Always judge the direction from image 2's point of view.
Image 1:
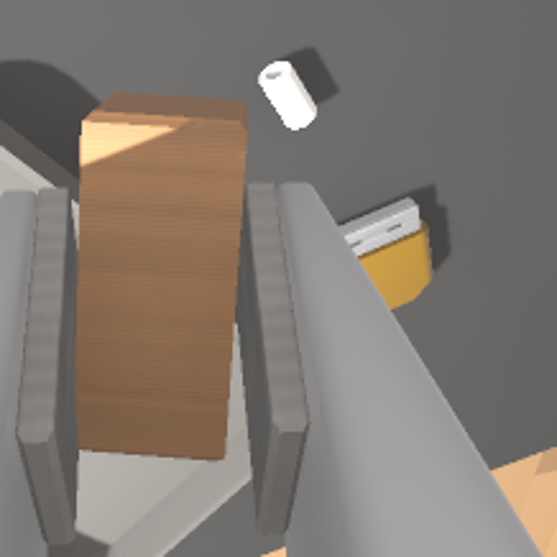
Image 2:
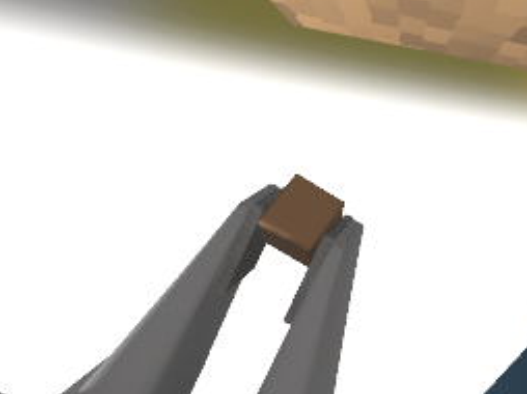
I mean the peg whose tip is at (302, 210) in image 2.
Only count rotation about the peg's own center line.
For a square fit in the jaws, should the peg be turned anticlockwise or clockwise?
anticlockwise
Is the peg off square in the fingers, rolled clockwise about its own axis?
yes
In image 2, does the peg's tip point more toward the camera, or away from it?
toward
